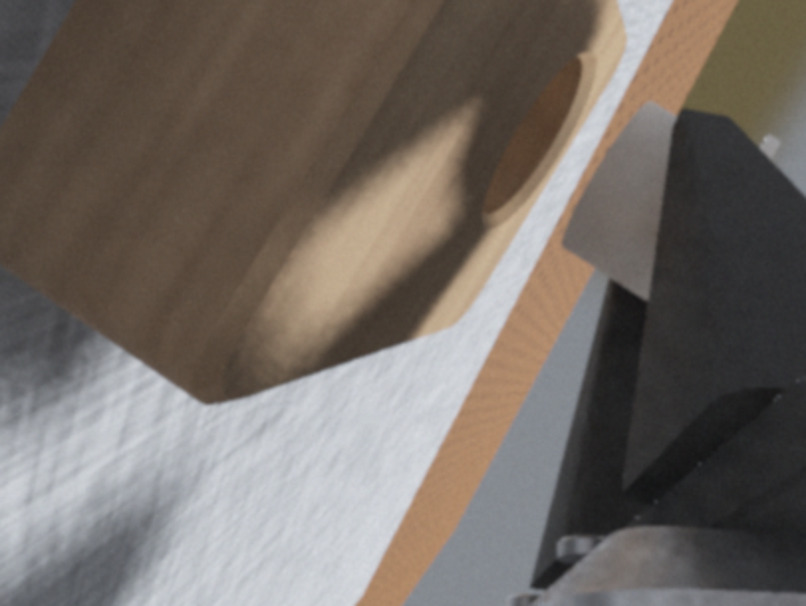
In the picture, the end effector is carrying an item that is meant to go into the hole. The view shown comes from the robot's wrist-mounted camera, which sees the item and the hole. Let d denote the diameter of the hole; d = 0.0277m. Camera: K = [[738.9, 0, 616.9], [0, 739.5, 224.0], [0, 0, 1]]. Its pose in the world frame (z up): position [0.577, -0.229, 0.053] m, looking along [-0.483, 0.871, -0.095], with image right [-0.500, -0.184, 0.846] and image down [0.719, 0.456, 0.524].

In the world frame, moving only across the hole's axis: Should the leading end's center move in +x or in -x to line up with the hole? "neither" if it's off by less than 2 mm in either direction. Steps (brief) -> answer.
Move down in the image ≈ 0.9 mm, along [0.85, 0.52, 0.00]
Move away from the camera ≈ 0.6 mm, along [-0.52, 0.85, 0.00]
x: 0.9 × 0.85 + 0.6 × -0.52 = 0.5 mm
Final answer: neither
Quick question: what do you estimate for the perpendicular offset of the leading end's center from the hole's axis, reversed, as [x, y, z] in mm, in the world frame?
[0.5, 1.0, 0.0]
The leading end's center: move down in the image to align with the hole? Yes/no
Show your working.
Leading end at (607, 175), hole at (542, 142)
Gap along the axis ≈ 11.3 mm
Pushed straight in, it lands at (544, 136)
Its miss has a component of 6.1 px up in the image
Scale that way ≈ 6.61 px/mm
Offset = 6.1 / 6.61 = 0.9 mm
Final answer: Yes
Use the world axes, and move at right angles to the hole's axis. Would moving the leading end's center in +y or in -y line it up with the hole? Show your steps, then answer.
Move down in the image ≈ 0.9 mm, along [0.85, 0.52, 0.00]
Move away from the camera ≈ 0.6 mm, along [-0.52, 0.85, 0.00]
y: 0.9 × 0.52 + 0.6 × 0.85 = 1.0 mm
Final answer: +y
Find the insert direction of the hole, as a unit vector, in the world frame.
[0.00, 0.00, -1.00]
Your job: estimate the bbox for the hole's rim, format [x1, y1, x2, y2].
[489, 61, 591, 219]
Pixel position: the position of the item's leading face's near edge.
(596, 168)
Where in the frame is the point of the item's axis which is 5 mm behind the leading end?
(636, 193)
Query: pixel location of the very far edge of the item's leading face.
(616, 181)
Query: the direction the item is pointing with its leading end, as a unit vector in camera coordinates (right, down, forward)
[-0.85, -0.52, 0.10]
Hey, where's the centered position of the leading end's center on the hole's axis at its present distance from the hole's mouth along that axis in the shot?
(605, 181)
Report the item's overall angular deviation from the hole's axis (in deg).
0°
